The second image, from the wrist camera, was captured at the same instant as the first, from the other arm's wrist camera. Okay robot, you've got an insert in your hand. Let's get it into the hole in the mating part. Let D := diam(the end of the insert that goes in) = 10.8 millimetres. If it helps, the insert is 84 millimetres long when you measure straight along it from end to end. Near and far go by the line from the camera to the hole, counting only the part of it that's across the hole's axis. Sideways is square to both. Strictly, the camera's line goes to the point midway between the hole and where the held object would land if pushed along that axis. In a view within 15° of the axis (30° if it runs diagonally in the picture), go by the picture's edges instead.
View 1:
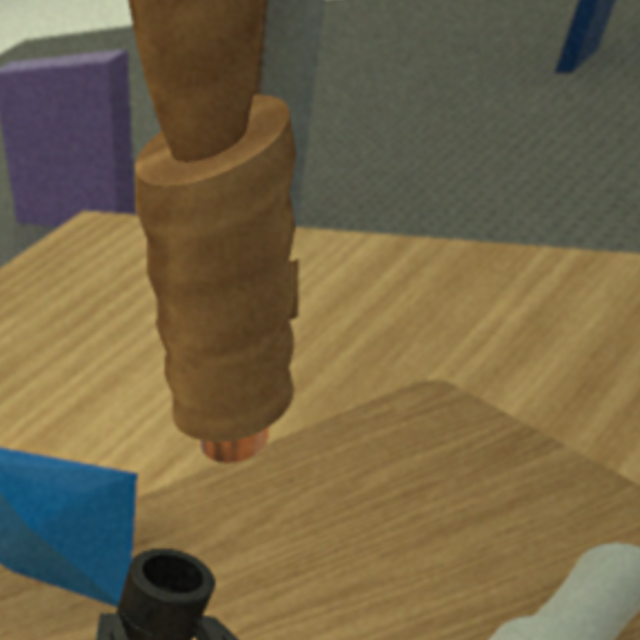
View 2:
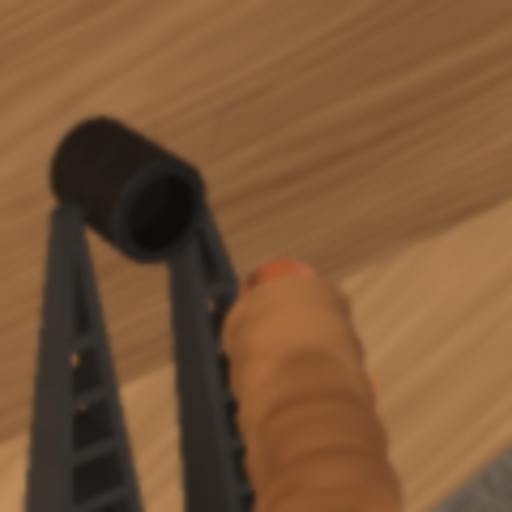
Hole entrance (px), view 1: (172, 573)
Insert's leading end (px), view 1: (234, 440)
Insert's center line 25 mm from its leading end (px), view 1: (222, 306)
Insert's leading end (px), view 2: (278, 288)
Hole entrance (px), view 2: (161, 214)
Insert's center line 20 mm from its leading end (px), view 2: (300, 383)
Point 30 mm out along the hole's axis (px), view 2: (266, 285)
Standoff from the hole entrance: 30 mm
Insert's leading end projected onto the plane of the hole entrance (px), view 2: (172, 217)
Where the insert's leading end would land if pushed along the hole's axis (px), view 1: (182, 577)
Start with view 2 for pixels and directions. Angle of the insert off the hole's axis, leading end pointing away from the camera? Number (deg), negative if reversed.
11
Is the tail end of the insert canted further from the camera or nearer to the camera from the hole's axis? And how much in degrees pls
11 deg nearer
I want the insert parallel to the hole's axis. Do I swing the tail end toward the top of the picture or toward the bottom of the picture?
Up
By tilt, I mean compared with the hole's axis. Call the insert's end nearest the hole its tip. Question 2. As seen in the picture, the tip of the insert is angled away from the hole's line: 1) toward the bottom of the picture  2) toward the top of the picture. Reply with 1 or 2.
2
